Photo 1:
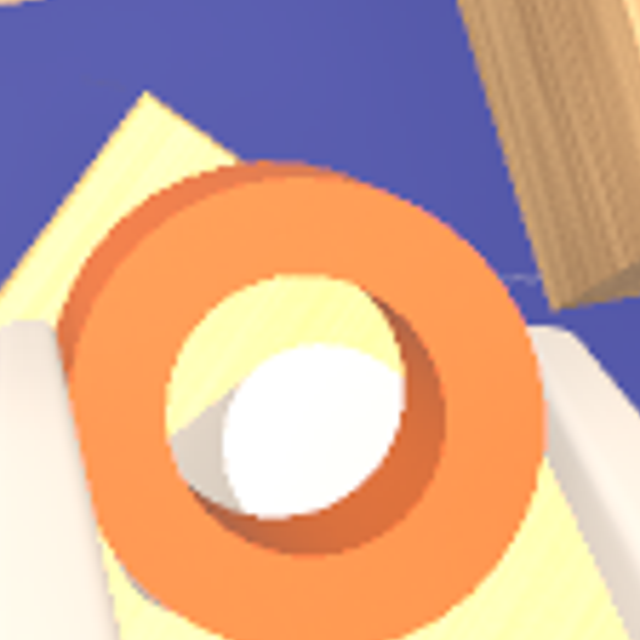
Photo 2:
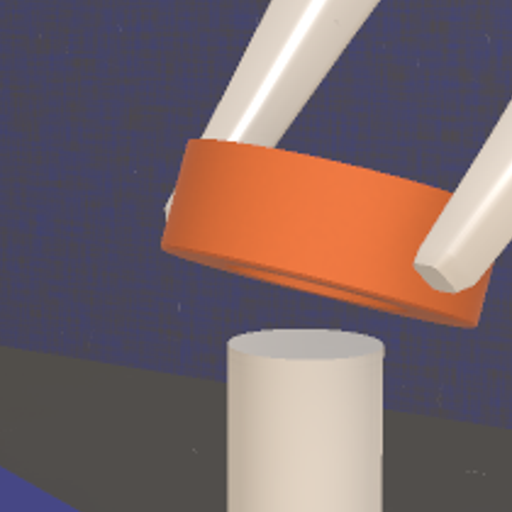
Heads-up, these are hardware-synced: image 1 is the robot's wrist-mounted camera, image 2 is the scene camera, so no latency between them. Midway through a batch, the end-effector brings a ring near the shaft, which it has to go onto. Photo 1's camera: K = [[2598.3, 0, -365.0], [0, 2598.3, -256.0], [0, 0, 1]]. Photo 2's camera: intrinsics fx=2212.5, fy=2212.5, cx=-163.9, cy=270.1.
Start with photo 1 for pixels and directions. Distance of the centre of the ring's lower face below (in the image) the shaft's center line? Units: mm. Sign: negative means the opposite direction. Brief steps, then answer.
Leading end at [272, 384], shaft at [331, 452]
Gap along the axis ≈ 6.9 mm
Pushed straight on, it lands at [252, 398]
Its miss has a component of 54.4 px toward the top of the picture
Scale that way ≈ 14.15 px/mm
Offset = 54.4 / 14.15 = 3.8 mm
Final answer: -3.8
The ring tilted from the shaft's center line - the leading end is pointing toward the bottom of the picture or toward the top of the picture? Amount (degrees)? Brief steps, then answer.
Leading end at [272, 384]
10 mm back along its center line: [302, 412]
If it were straight, that would be at [302, 362]
The difference has a component of 49.7 px toward the bottom of the picture
At about 15.31 px/mm, that's 49.7 / 15.31 = 3.2 mm
Its rear end leans asin(3.2 / 10) = 19° that way, so its leading end points toward the top of the picture
Final answer: Up, 19°
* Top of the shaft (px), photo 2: [304, 343]
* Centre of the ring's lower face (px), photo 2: [315, 288]
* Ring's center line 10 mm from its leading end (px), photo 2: [341, 190]
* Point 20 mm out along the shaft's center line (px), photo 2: [306, 148]
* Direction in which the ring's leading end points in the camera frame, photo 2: [-0.25, 0.97, 0.00]
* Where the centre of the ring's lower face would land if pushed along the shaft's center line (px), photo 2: [315, 357]
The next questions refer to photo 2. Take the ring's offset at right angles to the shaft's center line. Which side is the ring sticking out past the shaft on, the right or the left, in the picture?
right
